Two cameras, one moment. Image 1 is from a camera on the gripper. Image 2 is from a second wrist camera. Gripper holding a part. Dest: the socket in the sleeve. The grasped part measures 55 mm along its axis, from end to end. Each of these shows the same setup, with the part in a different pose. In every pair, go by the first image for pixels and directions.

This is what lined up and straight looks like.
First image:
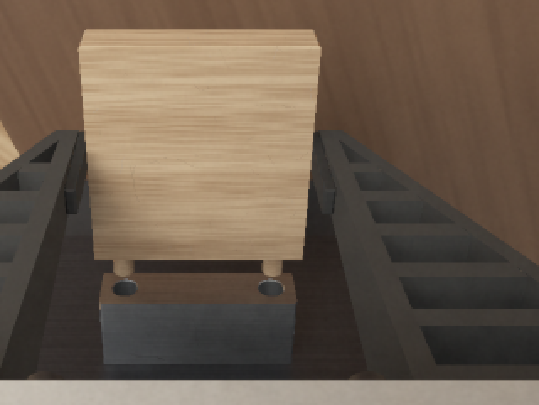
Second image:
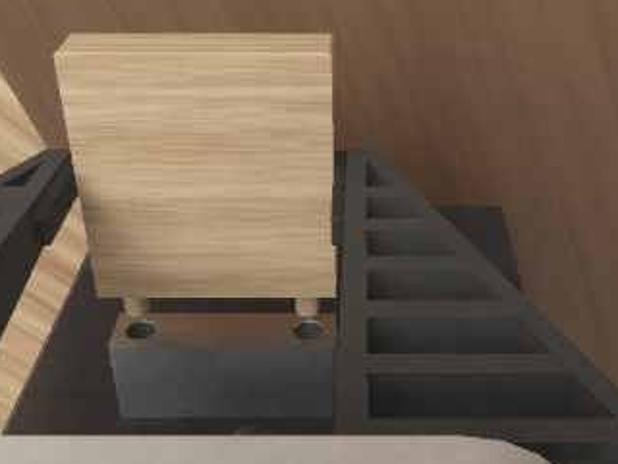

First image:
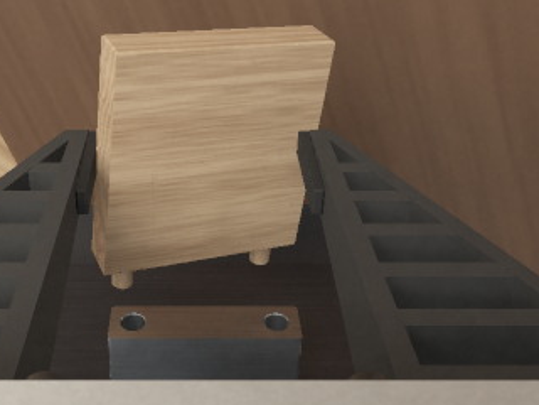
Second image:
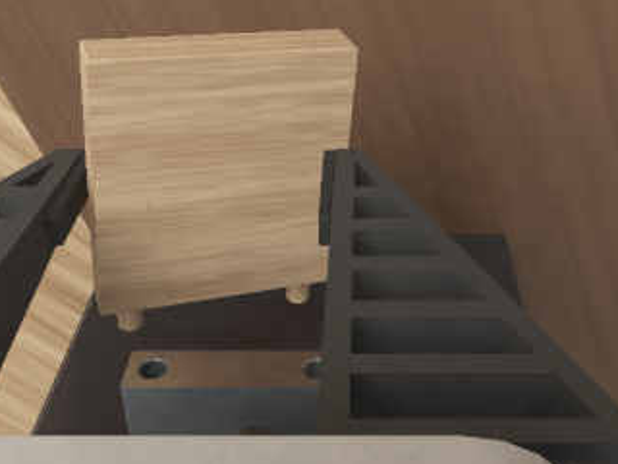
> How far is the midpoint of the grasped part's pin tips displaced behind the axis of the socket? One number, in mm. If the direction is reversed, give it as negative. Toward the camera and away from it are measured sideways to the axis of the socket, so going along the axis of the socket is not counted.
+1.1
